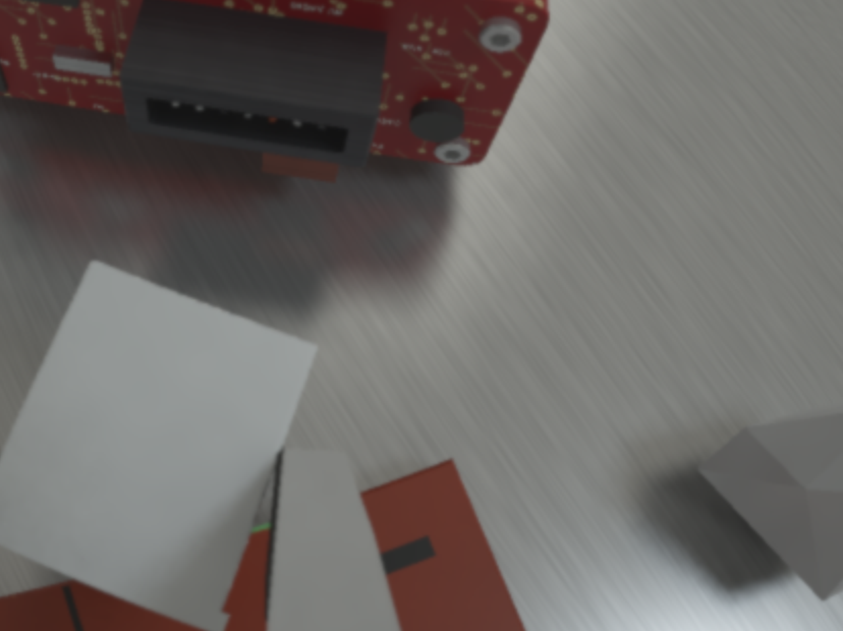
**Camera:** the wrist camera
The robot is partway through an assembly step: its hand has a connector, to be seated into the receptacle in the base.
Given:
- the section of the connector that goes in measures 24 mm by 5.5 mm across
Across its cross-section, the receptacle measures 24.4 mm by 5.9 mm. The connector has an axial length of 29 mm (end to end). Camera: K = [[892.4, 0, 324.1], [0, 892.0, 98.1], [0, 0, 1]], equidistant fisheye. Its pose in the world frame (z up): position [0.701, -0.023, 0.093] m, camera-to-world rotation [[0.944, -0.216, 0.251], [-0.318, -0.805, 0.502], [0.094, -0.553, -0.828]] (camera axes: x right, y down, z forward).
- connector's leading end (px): (202, 310)
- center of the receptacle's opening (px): (246, 126)
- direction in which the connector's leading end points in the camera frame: [0.31, -0.78, 0.54]
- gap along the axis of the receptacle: 26.1 mm
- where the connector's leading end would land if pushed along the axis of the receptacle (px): (245, 96)
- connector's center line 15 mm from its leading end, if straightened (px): (175, 454)
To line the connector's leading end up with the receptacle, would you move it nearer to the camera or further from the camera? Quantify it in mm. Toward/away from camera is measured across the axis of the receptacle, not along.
6.3 mm further
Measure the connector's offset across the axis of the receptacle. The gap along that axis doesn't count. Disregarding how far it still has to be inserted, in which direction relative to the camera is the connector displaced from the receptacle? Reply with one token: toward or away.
toward
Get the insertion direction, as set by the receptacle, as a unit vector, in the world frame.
[0.43, 0.90, 0.00]
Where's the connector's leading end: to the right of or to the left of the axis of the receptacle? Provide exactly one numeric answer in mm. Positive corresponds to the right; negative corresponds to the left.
-0.8
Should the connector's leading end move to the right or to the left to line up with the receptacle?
right
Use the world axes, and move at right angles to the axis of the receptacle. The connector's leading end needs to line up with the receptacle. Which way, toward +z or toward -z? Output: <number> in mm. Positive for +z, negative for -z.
-6.3
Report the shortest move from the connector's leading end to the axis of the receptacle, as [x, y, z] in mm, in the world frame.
[0.2, -0.1, -6.3]
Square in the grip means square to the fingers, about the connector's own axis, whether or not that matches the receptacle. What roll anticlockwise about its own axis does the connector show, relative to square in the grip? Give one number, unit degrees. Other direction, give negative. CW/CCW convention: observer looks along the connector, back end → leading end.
-7
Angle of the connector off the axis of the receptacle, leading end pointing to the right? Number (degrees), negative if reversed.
11
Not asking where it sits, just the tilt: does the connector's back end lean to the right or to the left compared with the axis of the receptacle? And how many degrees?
11° left
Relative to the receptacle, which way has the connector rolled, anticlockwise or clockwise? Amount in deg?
2° clockwise
